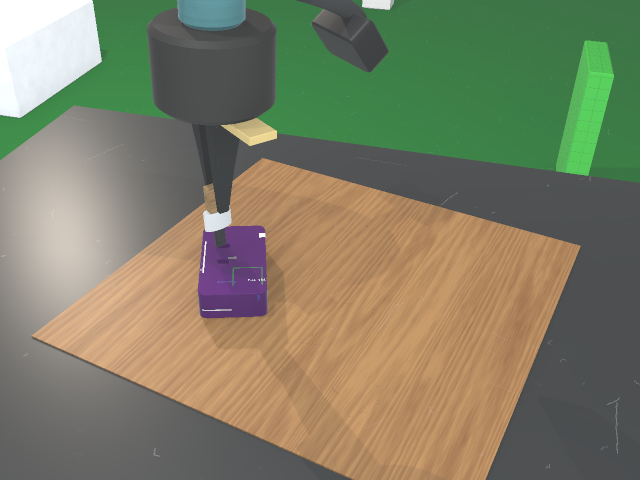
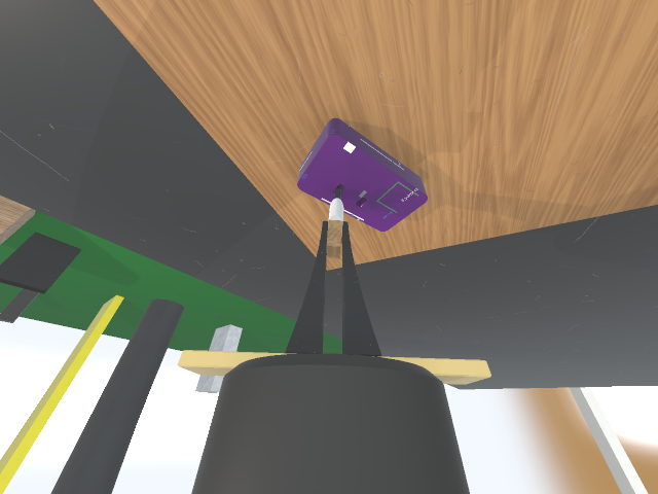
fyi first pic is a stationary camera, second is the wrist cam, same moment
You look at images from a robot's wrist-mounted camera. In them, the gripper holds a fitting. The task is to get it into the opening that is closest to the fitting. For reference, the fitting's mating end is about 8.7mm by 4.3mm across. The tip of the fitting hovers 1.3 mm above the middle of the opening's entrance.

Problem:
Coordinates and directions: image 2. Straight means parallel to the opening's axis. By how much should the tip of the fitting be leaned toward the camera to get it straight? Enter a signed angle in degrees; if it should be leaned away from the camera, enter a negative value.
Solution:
-2°
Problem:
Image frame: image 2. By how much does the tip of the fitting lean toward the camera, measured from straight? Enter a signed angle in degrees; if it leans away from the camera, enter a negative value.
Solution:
2°
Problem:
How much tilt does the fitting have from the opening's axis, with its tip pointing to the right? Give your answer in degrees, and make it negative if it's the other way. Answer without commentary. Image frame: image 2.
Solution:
+2
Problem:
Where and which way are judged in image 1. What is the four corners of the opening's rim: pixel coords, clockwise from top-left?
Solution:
[217, 243], [230, 243], [230, 247], [217, 247]
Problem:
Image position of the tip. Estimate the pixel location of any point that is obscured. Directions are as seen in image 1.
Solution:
[220, 244]
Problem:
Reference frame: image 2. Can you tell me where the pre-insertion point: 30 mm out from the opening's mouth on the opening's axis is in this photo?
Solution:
[338, 219]
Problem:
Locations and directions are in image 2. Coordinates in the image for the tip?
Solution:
[338, 193]
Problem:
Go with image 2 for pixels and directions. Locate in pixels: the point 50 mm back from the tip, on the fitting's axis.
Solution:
[333, 248]
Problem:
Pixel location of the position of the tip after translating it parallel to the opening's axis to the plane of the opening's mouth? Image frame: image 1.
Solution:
[220, 246]
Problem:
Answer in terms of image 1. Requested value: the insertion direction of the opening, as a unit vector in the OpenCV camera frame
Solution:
[-0.02, 0.83, 0.56]
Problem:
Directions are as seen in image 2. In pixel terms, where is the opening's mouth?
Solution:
[339, 189]
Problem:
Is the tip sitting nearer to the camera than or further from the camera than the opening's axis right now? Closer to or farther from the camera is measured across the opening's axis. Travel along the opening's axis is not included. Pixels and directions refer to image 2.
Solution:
Further
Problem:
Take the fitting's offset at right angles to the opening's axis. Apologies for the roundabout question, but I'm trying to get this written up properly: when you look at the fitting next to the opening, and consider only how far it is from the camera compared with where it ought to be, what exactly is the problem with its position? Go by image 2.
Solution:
It's too far from the camera
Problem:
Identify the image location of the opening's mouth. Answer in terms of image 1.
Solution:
[224, 245]
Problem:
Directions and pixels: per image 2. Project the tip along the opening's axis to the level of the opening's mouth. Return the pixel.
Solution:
[338, 192]
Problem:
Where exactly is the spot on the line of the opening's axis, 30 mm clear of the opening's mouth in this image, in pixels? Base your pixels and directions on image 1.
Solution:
[222, 213]
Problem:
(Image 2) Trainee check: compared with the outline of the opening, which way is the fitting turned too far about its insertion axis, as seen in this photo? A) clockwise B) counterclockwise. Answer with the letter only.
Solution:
B
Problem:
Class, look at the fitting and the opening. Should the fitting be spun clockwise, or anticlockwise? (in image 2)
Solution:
clockwise
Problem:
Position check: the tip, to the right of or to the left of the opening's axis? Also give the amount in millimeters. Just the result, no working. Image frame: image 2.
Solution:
Left, 0.8 mm
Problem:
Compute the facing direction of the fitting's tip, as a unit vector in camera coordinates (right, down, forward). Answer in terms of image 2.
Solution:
[0.08, -0.82, 0.57]
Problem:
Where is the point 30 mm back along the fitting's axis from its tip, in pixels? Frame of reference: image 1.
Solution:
[216, 212]
